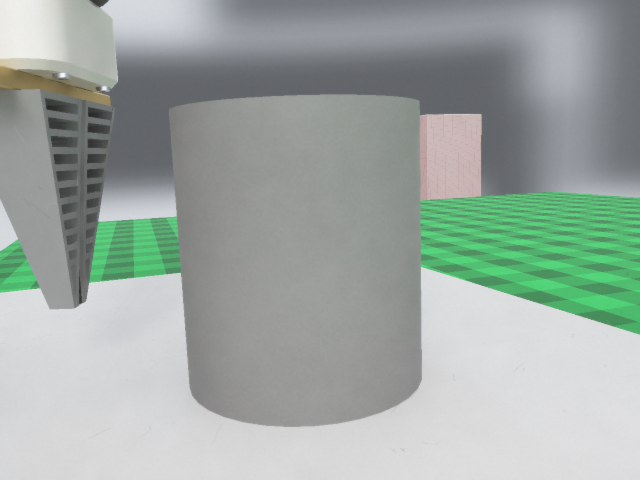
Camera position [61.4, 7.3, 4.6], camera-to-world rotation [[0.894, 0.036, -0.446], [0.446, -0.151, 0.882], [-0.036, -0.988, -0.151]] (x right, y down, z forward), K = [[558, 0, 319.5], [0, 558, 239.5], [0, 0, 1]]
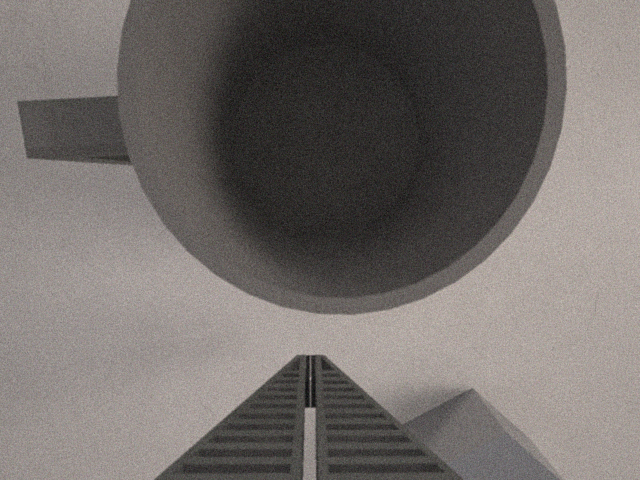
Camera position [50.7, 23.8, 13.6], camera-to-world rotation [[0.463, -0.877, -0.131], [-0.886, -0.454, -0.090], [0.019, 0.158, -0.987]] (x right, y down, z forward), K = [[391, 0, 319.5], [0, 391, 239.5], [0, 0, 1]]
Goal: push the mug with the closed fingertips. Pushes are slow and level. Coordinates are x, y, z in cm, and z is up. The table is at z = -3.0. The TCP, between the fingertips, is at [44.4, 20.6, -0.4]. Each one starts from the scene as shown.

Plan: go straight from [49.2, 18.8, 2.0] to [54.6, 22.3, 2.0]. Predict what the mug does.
It slides, and turns counterclockwise by about 40° (seen from above).

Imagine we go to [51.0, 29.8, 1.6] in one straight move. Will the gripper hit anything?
Yes.

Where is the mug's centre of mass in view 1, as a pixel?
[301, 261]

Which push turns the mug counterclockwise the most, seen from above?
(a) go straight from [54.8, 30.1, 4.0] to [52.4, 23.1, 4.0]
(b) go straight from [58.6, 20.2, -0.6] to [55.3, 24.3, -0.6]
(b)

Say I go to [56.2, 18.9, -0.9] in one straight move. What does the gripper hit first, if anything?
The mug

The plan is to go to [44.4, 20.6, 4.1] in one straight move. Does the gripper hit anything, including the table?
No

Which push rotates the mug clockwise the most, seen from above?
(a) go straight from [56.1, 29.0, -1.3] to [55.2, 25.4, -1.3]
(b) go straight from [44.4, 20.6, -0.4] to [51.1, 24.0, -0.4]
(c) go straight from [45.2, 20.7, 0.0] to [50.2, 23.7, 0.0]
(a)
